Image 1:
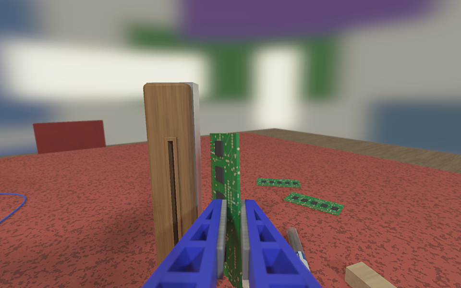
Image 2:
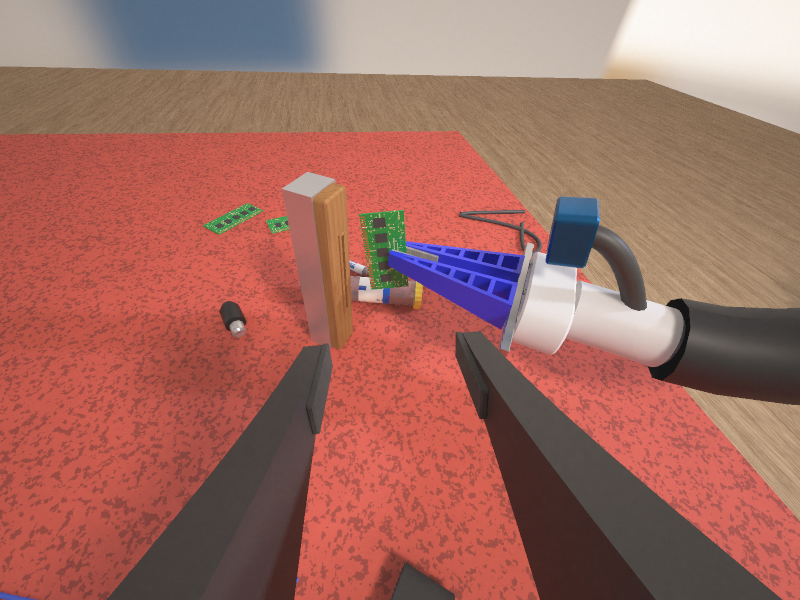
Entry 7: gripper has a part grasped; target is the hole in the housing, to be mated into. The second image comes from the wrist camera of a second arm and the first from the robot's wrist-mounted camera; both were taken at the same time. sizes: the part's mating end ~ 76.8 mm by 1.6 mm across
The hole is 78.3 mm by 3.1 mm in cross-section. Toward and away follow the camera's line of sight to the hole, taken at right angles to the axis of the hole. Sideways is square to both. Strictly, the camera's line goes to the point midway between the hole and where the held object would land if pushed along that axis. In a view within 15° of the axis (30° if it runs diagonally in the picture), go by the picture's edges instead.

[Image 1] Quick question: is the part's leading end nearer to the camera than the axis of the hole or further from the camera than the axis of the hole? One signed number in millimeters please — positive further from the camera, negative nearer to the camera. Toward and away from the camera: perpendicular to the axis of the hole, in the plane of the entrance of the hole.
-15.3
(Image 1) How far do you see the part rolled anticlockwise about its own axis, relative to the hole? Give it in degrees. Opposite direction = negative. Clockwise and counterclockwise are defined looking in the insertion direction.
-1
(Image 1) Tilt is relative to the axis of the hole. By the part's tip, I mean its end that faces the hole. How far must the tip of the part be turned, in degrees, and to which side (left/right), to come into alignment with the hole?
21 degrees, right
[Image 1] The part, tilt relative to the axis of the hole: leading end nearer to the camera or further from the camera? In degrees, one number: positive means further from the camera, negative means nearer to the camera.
+19
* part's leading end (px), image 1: (212, 196)
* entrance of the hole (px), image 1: (173, 201)
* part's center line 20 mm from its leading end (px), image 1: (226, 206)
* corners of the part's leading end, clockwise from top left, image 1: (209, 136), (212, 135), (215, 255), (213, 256)
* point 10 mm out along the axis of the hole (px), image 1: (169, 209)
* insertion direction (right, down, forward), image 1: [0.02, -0.20, 0.98]
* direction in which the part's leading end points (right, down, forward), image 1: [-0.43, -0.04, 0.90]
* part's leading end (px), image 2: (365, 255)
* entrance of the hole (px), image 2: (345, 276)
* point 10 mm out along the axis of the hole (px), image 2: (356, 279)
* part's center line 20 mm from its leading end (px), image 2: (389, 253)
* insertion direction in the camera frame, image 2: [-0.91, -0.33, 0.26]
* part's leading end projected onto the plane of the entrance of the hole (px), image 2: (359, 253)
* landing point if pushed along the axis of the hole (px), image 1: (213, 193)
